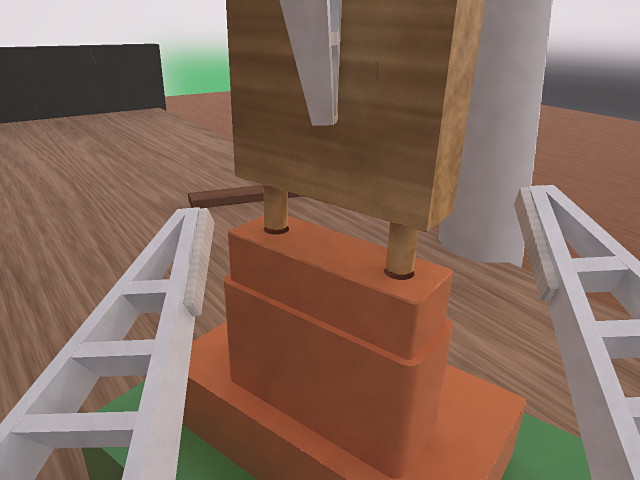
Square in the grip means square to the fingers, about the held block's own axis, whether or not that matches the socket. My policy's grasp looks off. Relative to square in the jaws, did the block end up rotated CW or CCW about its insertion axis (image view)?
CW
